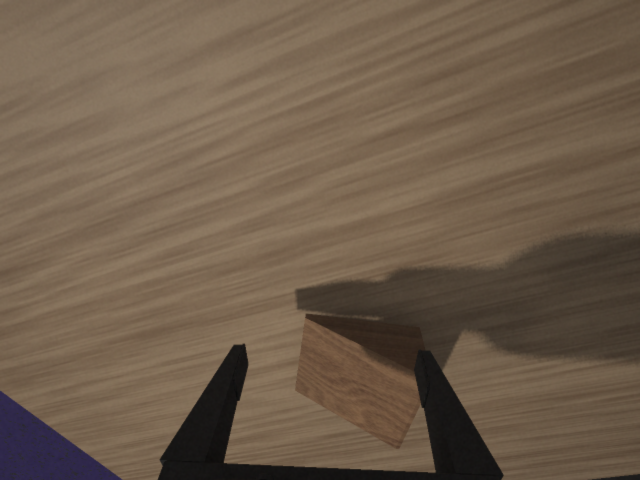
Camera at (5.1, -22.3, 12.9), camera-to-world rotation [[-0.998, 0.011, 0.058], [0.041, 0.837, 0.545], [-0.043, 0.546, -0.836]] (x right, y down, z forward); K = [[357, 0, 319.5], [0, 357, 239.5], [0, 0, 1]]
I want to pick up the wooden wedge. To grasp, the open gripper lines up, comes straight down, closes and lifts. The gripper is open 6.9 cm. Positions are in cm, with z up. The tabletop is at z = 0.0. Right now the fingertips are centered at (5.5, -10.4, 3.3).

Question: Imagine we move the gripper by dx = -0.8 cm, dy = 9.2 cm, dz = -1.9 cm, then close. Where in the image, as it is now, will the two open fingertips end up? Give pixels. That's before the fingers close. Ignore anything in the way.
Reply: (290, 430) and (407, 435)

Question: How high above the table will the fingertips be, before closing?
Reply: 1.4 cm

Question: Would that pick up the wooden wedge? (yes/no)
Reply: no
